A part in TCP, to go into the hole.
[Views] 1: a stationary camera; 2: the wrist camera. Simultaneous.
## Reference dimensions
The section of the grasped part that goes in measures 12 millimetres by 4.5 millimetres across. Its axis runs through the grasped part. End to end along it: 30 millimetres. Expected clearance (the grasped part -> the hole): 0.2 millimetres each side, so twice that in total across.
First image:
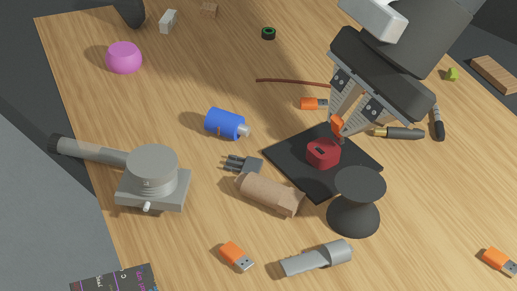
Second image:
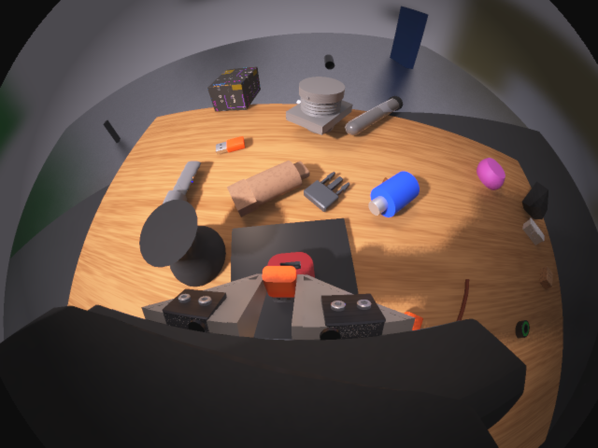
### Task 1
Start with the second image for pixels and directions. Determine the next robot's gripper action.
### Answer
Tilt the part's upper end 14 deg toward the bottom of the picture, pivoting on its tip. Twist it 6 deg anticlockwise, as seen from its upper end. Shift the part 2.3 mm to the right and 20.6 mm toward the top of the picture. Then slide it straight in.

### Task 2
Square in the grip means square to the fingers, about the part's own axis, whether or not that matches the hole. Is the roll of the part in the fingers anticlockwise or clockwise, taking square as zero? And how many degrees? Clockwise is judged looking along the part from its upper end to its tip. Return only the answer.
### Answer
0 deg
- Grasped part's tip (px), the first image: (339, 140)
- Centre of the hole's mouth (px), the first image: (319, 150)
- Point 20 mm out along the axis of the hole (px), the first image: (321, 134)
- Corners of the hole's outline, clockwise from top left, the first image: (313, 147), (317, 145), (325, 152), (321, 154)
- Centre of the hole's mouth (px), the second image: (290, 265)
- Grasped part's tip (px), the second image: (284, 298)
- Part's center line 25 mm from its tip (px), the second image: (280, 278)
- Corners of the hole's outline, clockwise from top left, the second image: (279, 262), (300, 261), (301, 268), (280, 270)
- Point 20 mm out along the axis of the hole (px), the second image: (287, 255)
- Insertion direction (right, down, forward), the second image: [0.00, 0.43, 0.90]
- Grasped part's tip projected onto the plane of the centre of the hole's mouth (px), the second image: (285, 299)
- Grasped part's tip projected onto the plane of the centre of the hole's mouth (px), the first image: (338, 145)

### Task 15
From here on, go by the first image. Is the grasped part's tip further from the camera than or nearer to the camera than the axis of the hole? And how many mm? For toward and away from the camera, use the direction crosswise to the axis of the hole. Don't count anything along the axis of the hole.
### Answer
Further, 11.8 mm
